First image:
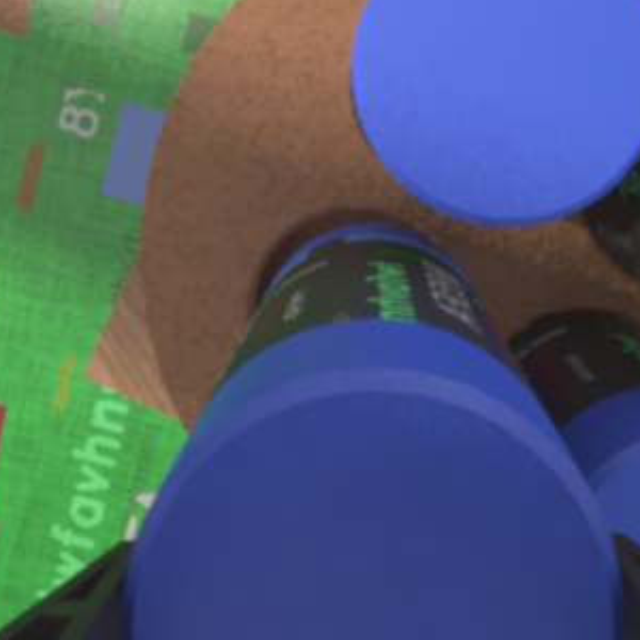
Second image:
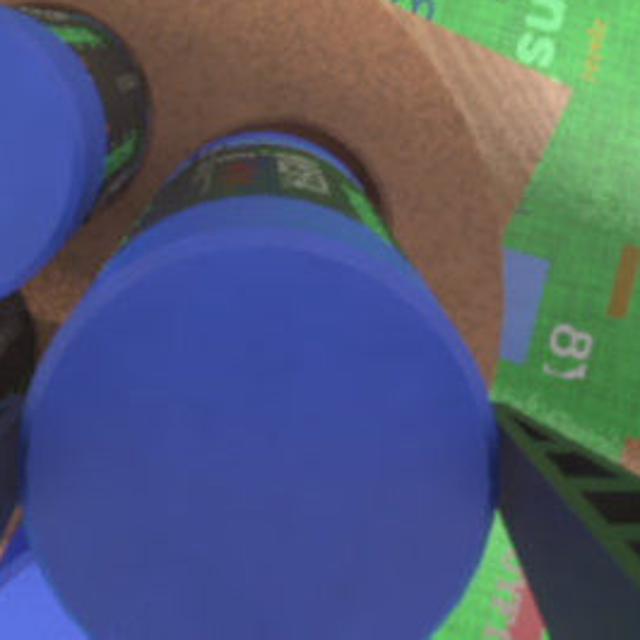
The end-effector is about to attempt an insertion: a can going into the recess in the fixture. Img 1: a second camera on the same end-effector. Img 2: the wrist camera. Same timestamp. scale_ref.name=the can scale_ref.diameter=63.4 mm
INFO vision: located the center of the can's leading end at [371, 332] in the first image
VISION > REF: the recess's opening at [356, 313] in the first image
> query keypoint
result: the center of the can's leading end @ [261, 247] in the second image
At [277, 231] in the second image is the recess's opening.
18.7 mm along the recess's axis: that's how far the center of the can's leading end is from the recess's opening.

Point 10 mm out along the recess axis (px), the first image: [355, 322]
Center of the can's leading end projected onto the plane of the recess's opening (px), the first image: [371, 313]
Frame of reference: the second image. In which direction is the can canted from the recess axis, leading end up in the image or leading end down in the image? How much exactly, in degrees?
0°
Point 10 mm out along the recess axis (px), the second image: [278, 239]
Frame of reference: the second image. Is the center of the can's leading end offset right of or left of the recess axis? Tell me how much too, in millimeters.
Left, 4.8 mm
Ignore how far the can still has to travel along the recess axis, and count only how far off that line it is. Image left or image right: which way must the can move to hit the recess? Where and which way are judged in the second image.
Image right
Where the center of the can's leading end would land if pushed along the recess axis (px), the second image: [261, 230]
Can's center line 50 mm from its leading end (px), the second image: [260, 310]
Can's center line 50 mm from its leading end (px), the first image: [372, 410]
